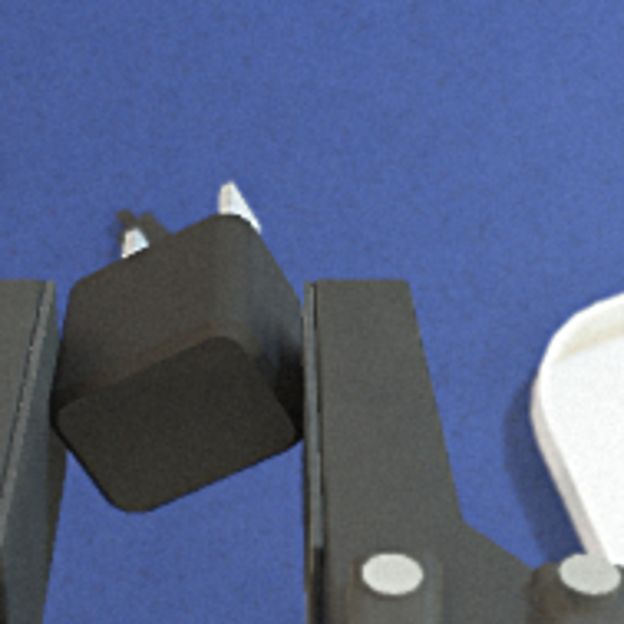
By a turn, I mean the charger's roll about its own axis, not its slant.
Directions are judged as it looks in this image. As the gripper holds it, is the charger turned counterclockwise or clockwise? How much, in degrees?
28.6 degrees counterclockwise
